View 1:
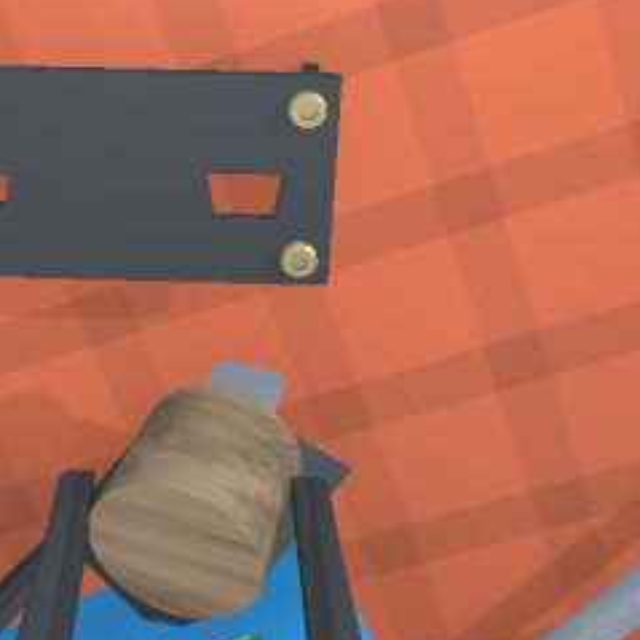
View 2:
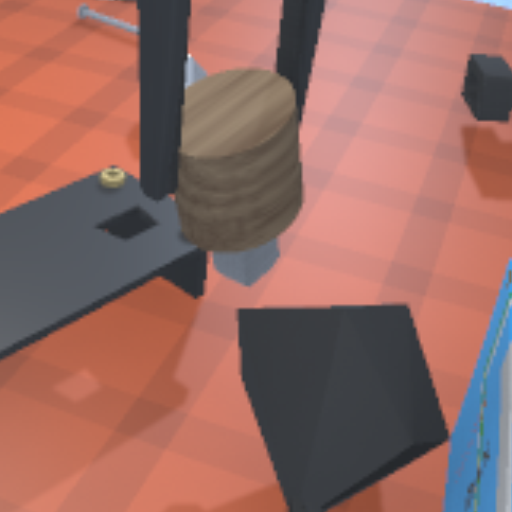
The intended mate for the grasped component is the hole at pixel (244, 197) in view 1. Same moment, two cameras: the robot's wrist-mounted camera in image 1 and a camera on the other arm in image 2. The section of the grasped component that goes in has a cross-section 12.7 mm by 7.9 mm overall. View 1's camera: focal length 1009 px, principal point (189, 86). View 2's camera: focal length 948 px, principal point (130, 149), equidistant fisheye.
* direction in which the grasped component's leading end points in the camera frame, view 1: [0.32, -0.29, 0.90]
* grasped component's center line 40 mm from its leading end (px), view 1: (181, 535)
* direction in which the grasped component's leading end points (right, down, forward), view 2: [0.18, 0.74, 0.64]
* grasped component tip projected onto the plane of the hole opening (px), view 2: (248, 286)
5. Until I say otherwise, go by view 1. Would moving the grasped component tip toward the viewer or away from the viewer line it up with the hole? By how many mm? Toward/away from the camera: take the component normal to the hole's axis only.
toward, 34.1 mm
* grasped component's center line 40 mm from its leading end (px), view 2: (230, 125)
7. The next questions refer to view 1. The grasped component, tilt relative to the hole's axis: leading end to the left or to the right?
right
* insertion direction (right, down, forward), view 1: [0.02, -0.32, 0.95]
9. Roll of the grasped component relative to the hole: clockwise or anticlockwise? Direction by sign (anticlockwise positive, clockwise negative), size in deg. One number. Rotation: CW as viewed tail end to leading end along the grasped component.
-3.2
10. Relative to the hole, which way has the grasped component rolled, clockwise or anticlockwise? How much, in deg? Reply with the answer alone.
clockwise, 3.2 degrees
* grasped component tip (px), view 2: (251, 271)
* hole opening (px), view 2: (129, 223)
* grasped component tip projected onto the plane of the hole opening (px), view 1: (253, 367)
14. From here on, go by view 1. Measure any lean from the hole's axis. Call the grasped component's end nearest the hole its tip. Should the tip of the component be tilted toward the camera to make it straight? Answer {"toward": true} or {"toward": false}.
{"toward": true}
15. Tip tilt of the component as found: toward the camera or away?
As found, the tip is tilted 1.8° away from the camera.
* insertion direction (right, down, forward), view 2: [-0.04, 0.87, 0.48]
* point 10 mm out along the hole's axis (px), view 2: (131, 186)
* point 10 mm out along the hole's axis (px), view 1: (246, 223)
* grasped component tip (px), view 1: (254, 380)
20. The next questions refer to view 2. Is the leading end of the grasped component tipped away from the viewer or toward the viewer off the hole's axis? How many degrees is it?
away, 13.3 degrees
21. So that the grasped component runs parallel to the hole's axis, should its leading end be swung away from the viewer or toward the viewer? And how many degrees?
toward, 13.3 degrees
